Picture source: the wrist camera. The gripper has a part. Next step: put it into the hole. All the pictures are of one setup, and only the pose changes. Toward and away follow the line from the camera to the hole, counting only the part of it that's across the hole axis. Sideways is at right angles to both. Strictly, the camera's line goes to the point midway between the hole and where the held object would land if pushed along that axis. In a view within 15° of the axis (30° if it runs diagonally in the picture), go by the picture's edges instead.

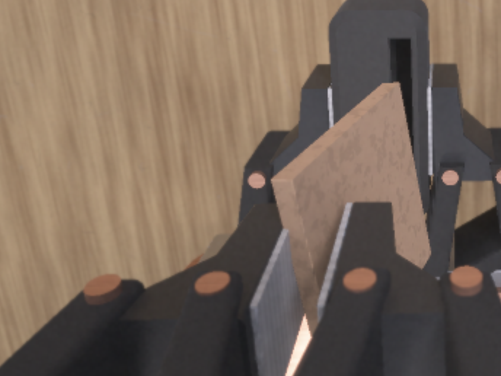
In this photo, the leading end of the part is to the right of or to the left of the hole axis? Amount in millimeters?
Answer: right, 3 mm
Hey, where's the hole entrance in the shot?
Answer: (402,119)

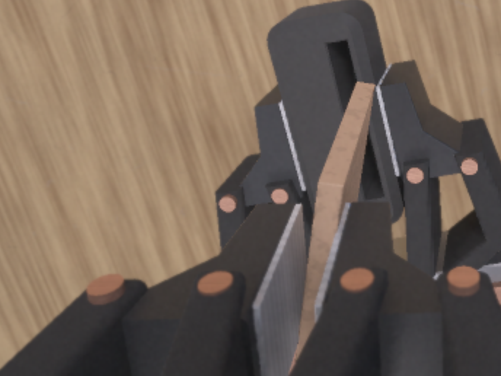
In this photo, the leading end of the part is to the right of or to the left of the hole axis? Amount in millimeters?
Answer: right, 4 mm
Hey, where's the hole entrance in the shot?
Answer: (356,123)

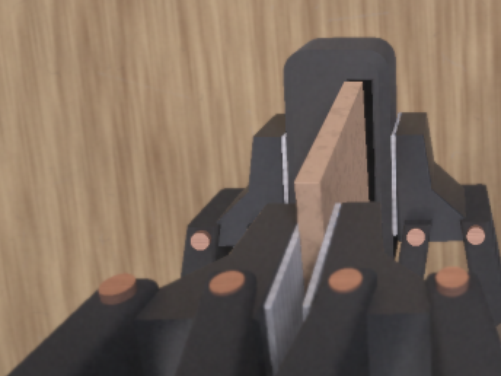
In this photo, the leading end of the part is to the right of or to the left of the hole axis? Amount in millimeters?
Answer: left, 1 mm
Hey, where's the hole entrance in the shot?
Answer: (362,171)

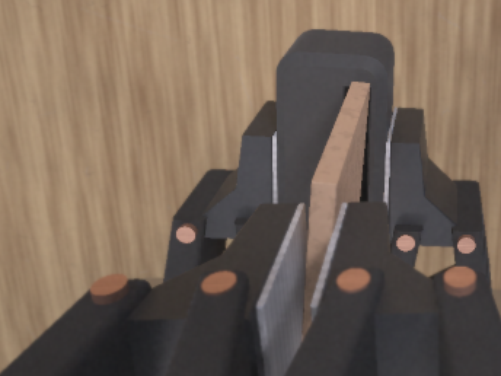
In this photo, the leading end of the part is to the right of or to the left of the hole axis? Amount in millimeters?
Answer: left, 1 mm
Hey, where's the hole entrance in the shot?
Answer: (355,176)

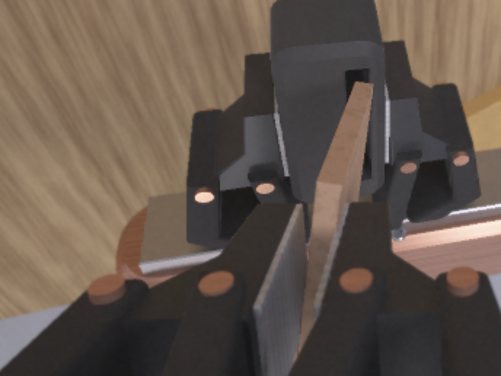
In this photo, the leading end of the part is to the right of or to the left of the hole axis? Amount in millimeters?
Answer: left, 3 mm
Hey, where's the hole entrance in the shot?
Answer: (359,131)

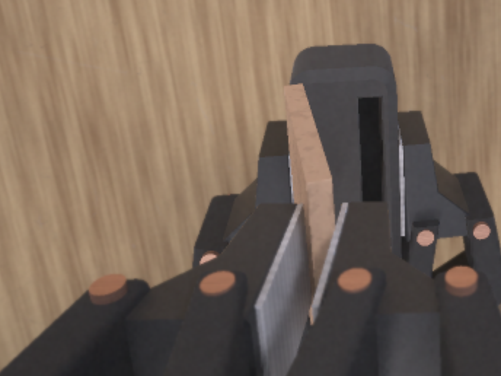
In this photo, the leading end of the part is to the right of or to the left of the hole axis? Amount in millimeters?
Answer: left, 17 mm
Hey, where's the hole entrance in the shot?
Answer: (373,182)

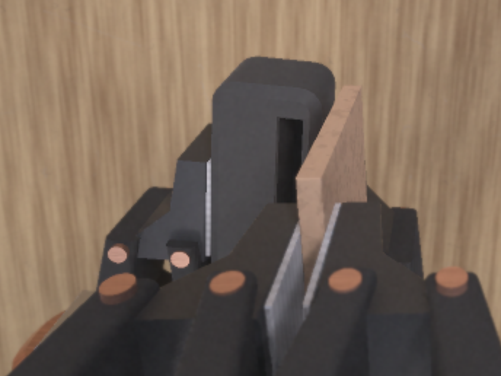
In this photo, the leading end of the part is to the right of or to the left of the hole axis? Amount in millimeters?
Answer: right, 13 mm
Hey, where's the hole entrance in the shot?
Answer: (287,205)

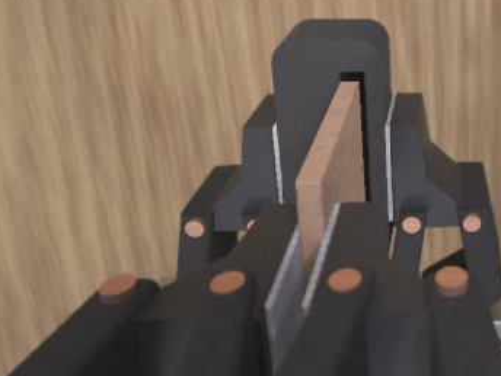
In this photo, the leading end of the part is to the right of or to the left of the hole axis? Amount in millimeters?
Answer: 0 mm
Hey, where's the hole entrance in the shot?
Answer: (356,161)
